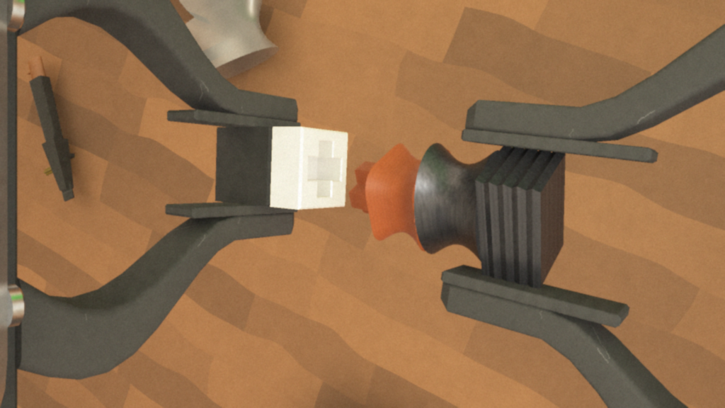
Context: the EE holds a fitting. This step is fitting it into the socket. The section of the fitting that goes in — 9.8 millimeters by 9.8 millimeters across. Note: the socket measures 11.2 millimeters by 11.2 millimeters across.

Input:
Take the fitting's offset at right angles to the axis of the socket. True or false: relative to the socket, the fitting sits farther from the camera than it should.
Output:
True
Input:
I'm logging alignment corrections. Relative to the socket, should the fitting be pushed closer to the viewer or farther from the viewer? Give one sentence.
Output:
It should be pushed closer to the viewer.
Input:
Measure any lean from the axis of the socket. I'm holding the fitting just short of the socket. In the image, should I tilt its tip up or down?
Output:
Down
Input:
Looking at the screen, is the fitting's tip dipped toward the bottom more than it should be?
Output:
No
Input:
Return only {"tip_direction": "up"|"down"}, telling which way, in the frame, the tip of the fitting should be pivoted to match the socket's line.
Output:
{"tip_direction": "down"}
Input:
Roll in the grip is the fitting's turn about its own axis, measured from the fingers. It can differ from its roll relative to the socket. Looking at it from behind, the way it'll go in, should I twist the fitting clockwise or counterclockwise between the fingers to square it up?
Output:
clockwise
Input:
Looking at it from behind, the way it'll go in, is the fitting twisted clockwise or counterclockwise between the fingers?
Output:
counterclockwise
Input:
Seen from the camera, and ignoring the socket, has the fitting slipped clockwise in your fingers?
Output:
No
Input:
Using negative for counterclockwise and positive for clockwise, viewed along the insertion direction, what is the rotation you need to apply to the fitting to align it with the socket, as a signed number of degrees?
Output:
+30°
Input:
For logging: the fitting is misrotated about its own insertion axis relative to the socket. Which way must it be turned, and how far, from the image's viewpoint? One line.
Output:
clockwise 30 degrees
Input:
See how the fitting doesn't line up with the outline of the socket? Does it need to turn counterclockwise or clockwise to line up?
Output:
clockwise
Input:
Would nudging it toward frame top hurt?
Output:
No
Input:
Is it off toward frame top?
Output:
No
